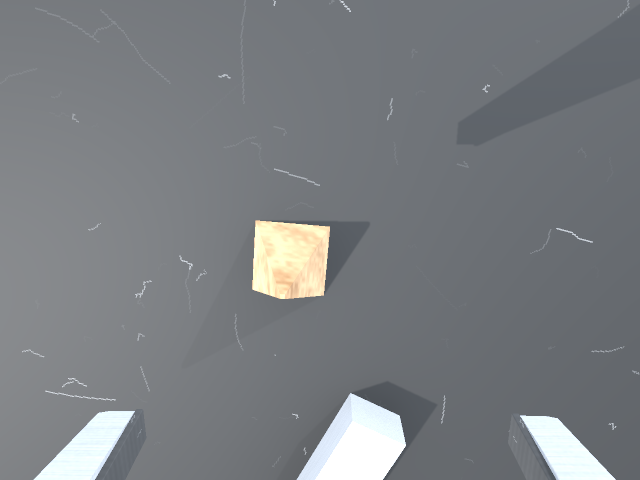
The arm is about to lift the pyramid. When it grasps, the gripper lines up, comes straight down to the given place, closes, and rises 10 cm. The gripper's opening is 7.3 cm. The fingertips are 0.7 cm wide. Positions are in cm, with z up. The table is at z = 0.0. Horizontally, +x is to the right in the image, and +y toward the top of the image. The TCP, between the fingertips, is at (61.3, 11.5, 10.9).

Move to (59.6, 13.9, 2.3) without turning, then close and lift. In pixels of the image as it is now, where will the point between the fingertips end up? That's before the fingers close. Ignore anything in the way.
(277, 209)

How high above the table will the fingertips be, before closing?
2.3 cm

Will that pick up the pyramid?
No.
